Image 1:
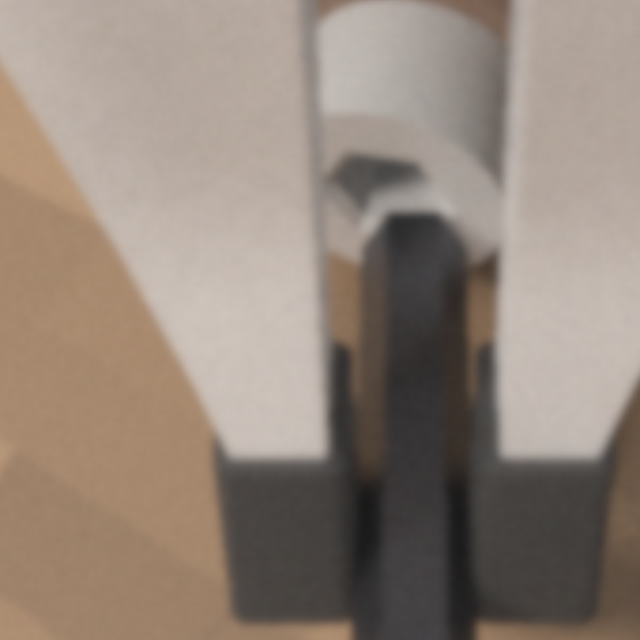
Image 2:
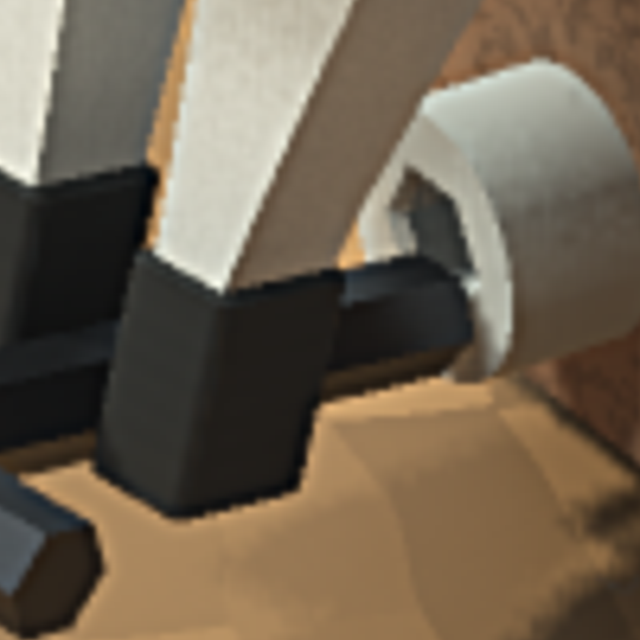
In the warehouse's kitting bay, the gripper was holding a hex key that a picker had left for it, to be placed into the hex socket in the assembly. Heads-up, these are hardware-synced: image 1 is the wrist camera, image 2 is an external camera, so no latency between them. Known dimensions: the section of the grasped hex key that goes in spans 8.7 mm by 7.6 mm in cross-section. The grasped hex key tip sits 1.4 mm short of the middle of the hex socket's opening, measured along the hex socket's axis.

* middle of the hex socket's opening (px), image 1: (386, 198)
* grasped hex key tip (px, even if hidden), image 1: (414, 244)
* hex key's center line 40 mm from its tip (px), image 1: (414, 620)
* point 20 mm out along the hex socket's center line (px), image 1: (323, 405)
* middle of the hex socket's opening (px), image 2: (431, 245)
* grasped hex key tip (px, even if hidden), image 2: (433, 312)
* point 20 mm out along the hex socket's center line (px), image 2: (181, 326)
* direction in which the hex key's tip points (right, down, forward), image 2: [0.76, -0.16, 0.63]
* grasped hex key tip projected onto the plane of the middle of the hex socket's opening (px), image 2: (451, 306)
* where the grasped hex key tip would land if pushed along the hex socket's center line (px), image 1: (418, 231)
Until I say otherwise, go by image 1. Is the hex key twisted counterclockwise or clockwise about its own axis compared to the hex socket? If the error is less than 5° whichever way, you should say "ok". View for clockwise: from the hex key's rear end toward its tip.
ok
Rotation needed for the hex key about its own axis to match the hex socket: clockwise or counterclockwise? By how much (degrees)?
counterclockwise, 2°
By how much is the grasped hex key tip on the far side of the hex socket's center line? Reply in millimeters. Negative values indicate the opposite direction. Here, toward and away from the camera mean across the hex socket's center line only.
3.0
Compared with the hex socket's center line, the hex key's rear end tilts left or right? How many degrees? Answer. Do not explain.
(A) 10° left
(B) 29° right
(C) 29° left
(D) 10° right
D
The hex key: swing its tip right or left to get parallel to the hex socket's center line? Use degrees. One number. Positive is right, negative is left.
10
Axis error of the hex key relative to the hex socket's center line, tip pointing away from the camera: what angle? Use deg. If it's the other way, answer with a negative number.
17
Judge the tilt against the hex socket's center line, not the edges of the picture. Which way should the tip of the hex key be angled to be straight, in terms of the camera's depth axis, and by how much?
Toward the camera, 17°
